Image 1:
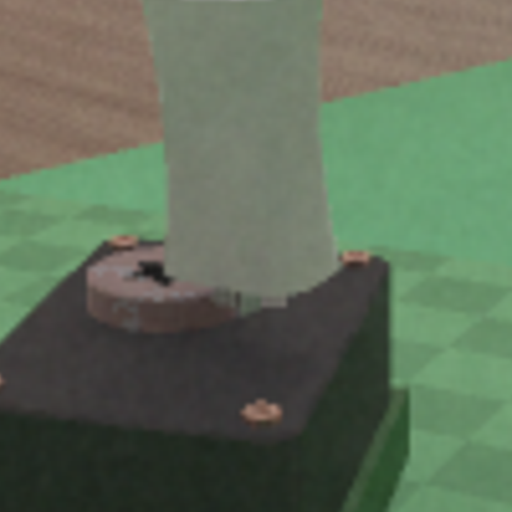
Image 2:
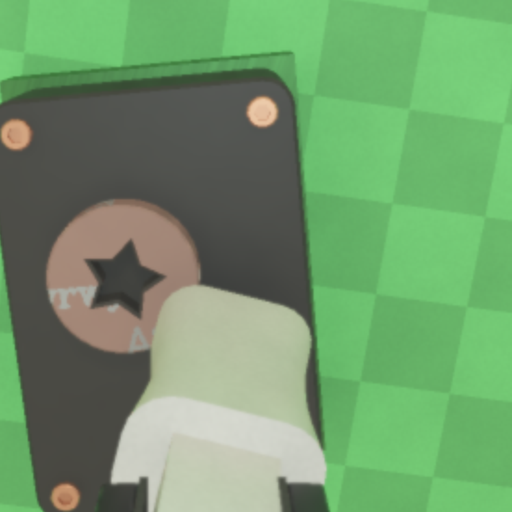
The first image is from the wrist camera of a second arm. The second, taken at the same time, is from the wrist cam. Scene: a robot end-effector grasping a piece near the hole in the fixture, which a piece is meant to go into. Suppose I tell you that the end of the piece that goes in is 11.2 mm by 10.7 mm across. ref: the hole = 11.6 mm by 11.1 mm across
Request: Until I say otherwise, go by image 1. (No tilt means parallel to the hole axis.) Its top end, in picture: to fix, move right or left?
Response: right
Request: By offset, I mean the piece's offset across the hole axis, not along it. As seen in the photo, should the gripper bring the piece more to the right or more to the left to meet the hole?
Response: It should bring it more to the left.
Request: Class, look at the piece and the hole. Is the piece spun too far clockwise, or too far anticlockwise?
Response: clockwise
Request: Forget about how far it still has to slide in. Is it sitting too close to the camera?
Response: Yes
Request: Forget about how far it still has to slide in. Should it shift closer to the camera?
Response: No
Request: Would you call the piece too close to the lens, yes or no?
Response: Yes
